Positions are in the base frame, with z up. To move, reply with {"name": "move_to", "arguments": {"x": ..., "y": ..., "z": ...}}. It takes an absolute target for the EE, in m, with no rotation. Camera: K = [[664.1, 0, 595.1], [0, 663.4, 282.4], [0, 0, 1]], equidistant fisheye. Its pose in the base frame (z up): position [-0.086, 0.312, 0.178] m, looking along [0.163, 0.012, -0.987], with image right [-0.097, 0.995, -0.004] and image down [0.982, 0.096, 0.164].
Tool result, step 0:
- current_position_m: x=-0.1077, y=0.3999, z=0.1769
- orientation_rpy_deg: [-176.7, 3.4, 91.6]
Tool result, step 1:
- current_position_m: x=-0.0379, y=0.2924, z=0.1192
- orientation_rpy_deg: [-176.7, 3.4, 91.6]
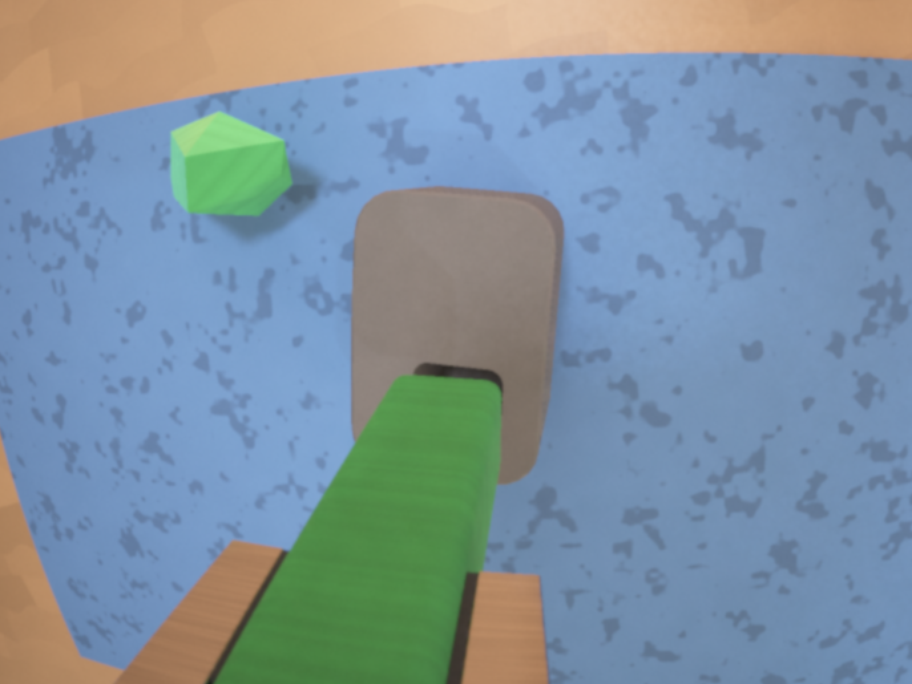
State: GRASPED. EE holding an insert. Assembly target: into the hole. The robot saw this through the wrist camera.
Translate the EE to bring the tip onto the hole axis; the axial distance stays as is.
{"name": "move_to", "arguments": {"x": -0.0287, "y": 0.2878, "z": 0.1192}}
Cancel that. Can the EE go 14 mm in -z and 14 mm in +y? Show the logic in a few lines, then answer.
Now at x=-0.0379, y=0.2924, z=0.1192
Move by x=0.0000, y=0.0140, z=-0.0140
x: -0.0379 + 0.0000 = -0.0379
y: 0.2924 + 0.0140 = 0.3064
z: 0.1192 - 0.0140 = 0.1052
Final answer: {"name": "move_to", "arguments": {"x": -0.0379, "y": 0.3064, "z": 0.1052}}
